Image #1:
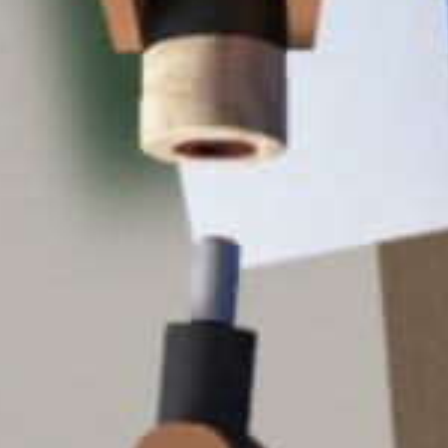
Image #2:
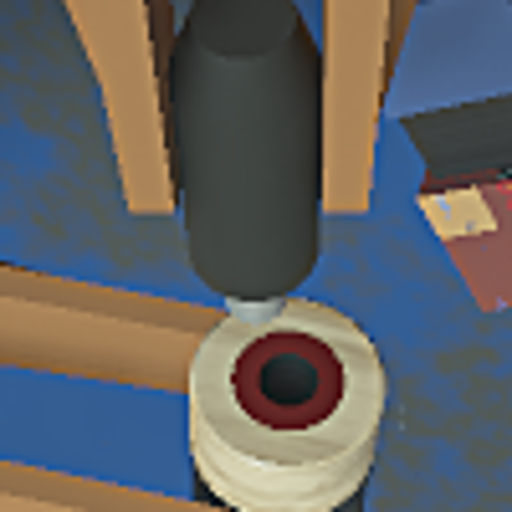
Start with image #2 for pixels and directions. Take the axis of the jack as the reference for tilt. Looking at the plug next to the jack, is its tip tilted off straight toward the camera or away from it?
Its tip is tilted off away from the camera.
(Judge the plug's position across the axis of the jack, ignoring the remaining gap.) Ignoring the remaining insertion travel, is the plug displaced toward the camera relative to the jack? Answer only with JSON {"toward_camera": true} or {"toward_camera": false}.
{"toward_camera": false}
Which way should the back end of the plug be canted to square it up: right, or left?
It should be canted right.
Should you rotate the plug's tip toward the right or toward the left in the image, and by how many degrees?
Toward the left, 2.5°
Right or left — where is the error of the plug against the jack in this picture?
Left
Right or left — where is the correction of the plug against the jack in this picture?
Right
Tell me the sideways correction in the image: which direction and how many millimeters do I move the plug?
Right, 3 mm
